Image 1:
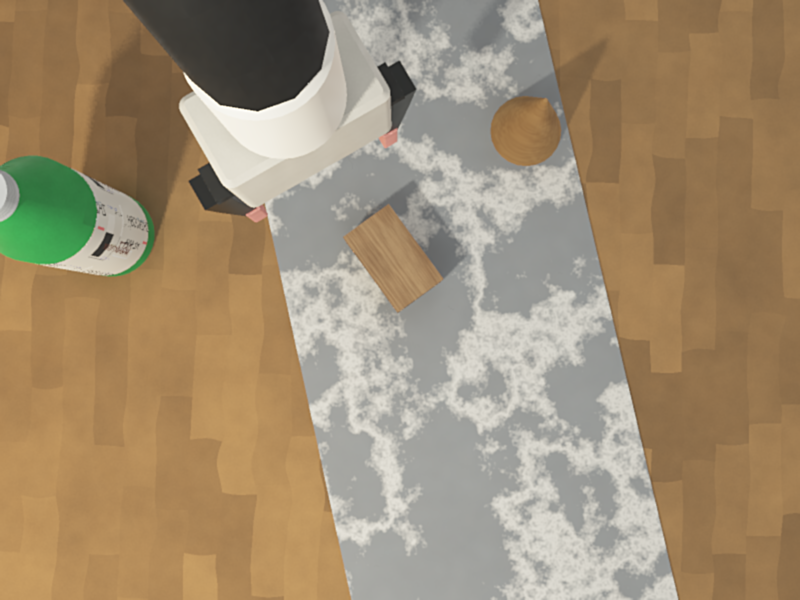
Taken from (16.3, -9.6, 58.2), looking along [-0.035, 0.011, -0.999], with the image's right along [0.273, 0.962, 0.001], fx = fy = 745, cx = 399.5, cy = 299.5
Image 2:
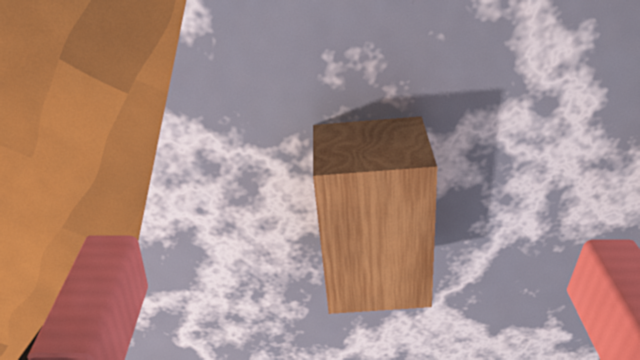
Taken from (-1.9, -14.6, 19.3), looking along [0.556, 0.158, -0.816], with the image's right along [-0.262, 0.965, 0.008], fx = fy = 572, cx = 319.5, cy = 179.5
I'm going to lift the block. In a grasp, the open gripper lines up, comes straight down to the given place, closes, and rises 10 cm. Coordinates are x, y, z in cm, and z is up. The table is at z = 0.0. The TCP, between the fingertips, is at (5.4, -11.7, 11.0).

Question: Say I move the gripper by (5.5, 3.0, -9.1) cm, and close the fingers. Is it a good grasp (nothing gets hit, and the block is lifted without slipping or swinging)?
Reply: Yes.

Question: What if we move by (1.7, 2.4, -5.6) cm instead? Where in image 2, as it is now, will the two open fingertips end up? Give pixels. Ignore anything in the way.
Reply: (266, 188) and (548, 191)

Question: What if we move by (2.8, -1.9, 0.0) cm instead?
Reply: (46, 338) and (433, 340)
